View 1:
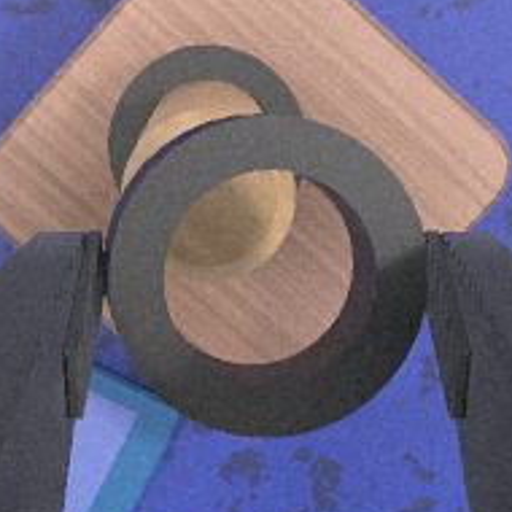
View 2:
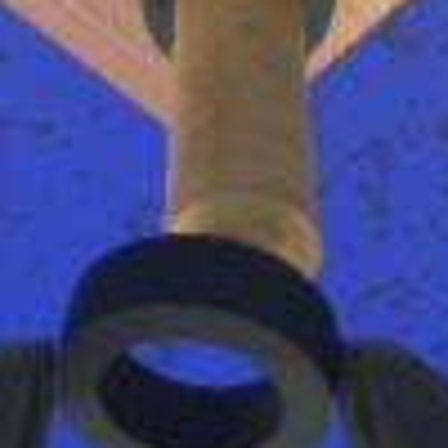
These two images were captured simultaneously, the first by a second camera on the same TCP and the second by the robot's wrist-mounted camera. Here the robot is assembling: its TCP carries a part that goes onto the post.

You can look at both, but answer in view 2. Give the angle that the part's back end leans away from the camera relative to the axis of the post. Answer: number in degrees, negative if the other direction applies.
3

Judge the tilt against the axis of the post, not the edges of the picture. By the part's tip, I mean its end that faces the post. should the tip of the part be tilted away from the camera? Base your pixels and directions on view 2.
yes

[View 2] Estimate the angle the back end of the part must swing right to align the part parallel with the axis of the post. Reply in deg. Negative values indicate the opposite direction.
7

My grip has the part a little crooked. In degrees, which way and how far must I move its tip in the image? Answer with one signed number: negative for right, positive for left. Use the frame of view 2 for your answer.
7°

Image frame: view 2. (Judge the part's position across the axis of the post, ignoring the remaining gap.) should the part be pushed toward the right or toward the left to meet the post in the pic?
toward the right

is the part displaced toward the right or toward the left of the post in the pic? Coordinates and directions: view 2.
toward the left

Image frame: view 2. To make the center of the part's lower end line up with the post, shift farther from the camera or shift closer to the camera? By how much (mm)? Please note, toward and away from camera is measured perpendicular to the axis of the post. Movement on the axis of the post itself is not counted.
farther, 3.7 mm

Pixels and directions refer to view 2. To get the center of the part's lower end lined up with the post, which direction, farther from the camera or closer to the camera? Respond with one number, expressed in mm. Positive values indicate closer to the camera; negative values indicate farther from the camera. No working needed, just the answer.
-3.7

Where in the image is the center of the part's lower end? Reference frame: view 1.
(254, 264)

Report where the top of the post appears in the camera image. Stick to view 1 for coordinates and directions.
(208, 198)

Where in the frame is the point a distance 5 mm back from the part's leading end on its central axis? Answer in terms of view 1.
(264, 272)

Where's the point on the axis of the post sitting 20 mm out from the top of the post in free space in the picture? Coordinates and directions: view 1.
(208, 235)

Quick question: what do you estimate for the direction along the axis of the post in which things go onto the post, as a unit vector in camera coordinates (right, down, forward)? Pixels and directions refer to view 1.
[-0.03, -0.13, 0.99]

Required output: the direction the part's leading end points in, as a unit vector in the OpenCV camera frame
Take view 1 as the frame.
[-0.14, -0.07, 0.99]

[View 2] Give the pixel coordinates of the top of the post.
(241, 266)

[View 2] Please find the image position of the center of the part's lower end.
(203, 328)

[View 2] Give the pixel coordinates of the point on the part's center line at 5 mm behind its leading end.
(195, 373)

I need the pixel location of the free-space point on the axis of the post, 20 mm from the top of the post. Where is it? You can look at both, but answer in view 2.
(243, 427)

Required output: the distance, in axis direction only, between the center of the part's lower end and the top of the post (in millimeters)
12.1 mm

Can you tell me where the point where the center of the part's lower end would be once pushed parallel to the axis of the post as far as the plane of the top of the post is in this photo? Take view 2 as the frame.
(204, 236)

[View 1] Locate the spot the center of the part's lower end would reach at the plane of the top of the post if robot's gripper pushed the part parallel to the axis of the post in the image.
(249, 240)

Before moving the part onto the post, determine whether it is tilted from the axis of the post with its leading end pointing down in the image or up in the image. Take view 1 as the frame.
down

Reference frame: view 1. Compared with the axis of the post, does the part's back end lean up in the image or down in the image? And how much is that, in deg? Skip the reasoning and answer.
up, 3 deg
